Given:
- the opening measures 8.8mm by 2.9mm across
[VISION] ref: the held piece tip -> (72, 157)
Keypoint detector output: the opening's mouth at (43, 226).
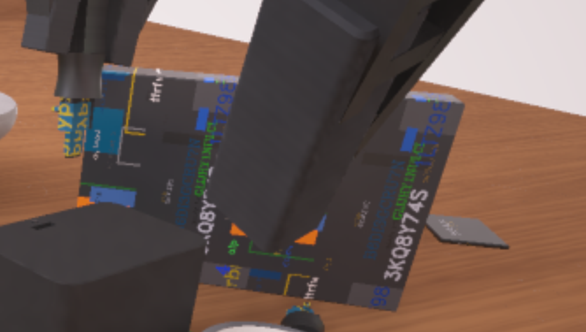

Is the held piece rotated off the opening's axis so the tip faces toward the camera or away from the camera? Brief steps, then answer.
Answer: If it were straight, the held piece would be seen about 75° from end-on
It's seen about 81° from end-on
Its top leans 81 - 75 = 6° away from the camera, so its tip points toward the camera
Answer: Toward
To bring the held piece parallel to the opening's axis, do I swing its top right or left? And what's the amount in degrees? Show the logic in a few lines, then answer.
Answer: Tip at (72, 157)
30 mm back along its center line: (81, 54)
If it were straight, that would be at (84, 55)
The difference has a component of 2.8 px left
At about 3.46 px/mm, that's 2.8 / 3.46 = 0.8 mm
Its top leans asin(0.8 / 30) = 2° that way, so its tip points right
Answer: Right, 2°
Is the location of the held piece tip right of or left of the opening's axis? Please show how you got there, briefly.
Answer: Tip at (72, 157), opening at (43, 226)
Gap along the axis ≈ 22.2 mm
Pushed straight in, it lands at (65, 225)
Its miss has a component of 21.0 px right
Scale that way ≈ 3.16 px/mm
Offset = 21.0 / 3.16 = 6.6 mm
Answer: Right
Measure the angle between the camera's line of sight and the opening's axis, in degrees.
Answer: 70°
